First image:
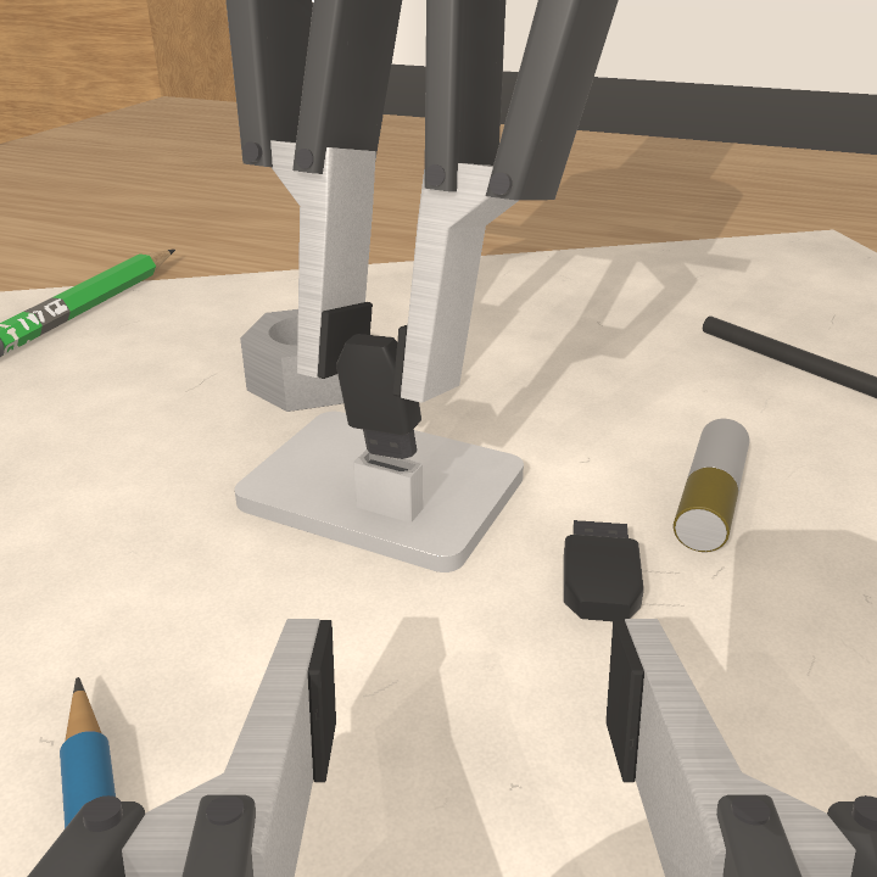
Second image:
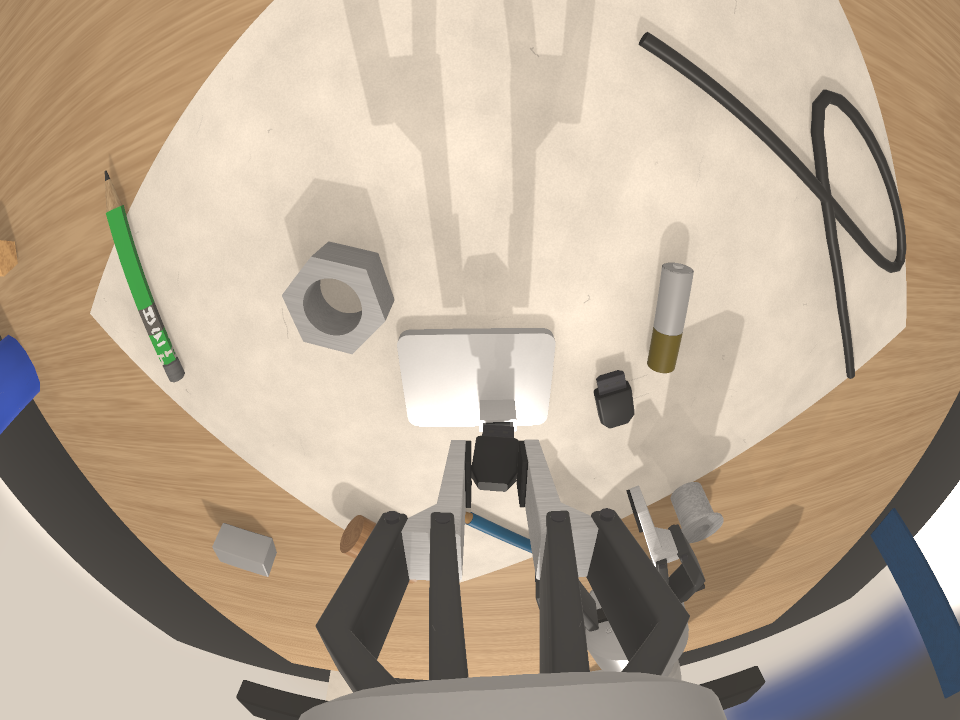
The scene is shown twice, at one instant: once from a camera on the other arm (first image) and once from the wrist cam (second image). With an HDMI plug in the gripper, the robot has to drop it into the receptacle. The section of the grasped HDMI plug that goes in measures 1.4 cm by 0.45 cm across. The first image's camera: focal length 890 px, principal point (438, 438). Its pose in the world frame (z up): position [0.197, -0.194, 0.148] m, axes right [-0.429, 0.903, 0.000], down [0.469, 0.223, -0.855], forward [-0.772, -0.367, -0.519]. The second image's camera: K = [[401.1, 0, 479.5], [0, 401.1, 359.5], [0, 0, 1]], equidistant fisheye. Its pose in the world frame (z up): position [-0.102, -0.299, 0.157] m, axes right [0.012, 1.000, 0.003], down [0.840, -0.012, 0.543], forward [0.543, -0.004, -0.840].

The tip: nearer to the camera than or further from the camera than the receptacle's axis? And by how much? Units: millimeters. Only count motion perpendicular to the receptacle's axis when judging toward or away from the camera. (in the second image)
Nearer, 0.9 mm
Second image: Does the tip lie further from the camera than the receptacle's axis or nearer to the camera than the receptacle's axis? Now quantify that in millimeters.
Nearer, 0.9 mm
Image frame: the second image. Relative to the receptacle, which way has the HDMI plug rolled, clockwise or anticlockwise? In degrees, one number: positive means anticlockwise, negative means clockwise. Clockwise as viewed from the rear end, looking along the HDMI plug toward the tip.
-1
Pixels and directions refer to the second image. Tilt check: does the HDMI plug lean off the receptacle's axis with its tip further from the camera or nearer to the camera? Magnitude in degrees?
Nearer, 3 degrees
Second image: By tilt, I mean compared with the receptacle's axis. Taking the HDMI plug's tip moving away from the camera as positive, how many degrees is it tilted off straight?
-3°
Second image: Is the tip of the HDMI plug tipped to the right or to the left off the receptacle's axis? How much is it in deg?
Right, 7 degrees
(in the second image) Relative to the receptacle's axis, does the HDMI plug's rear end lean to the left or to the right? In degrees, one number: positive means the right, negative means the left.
-7
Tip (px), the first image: (390, 452)
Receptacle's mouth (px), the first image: (388, 462)
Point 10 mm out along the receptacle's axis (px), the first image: (386, 430)
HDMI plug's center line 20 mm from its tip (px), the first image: (378, 386)
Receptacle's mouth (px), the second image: (498, 425)
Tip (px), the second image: (498, 428)
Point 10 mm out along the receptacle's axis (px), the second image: (498, 441)
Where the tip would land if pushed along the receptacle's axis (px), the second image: (498, 424)
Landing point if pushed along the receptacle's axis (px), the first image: (390, 461)
